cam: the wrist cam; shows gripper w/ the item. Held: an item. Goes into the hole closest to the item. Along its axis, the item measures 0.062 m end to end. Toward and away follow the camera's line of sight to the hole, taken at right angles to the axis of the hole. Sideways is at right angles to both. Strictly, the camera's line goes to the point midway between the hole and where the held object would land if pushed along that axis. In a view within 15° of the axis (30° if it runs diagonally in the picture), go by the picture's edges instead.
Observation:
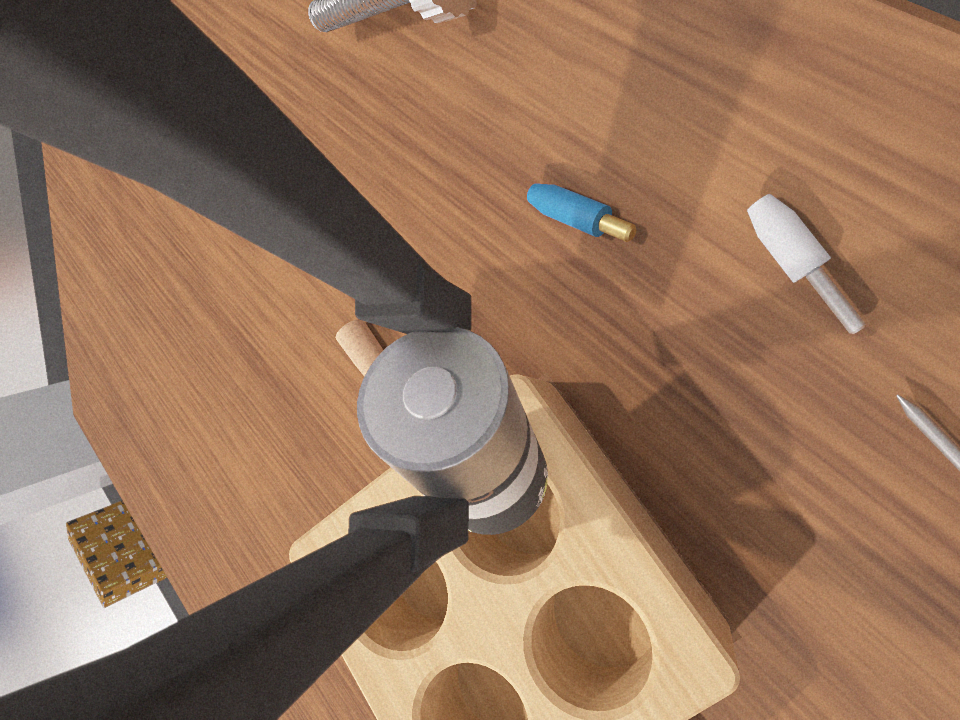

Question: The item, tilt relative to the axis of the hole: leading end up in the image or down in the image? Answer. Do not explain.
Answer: down
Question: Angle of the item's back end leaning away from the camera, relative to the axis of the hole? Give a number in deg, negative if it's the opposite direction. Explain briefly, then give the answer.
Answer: Leading end at (491, 477)
50 mm back along its center line: (445, 413)
If it were straight, that would be at (424, 497)
The difference has a component of 43.6 px towards the camera
At about 4.27 px/mm, that's 43.6 / 4.27 = 10.2 mm
Its back end leans asin(10.2 / 50) = 12° that way, so its leading end points away from the camera
=> -12
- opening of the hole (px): (502, 518)
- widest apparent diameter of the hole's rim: 118 px
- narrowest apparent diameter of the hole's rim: 108 px
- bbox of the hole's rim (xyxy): [448, 460, 558, 577]
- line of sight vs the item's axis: 20 degrees
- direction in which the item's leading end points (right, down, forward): [0.22, 0.45, 0.87]
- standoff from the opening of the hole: 9.2 mm
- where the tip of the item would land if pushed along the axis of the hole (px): (500, 474)
